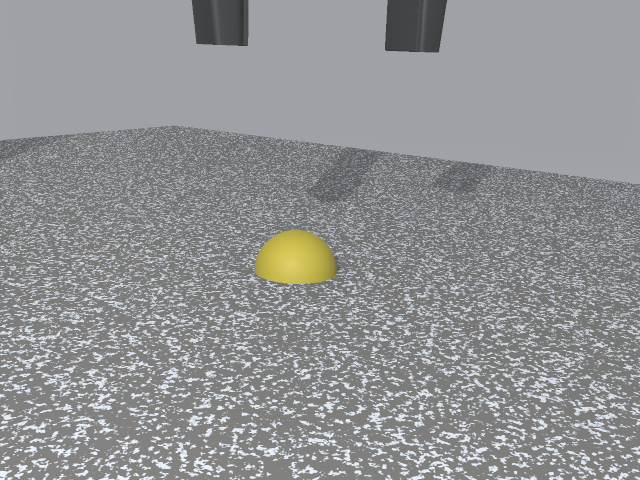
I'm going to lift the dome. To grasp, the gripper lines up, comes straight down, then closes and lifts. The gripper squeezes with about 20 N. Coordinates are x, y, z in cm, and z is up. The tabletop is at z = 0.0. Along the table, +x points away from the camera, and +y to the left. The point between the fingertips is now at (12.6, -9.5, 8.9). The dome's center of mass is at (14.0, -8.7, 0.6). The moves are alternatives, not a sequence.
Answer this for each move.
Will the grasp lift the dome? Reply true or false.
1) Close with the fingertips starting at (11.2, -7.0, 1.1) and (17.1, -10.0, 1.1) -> false
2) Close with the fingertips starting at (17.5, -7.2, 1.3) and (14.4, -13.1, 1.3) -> false
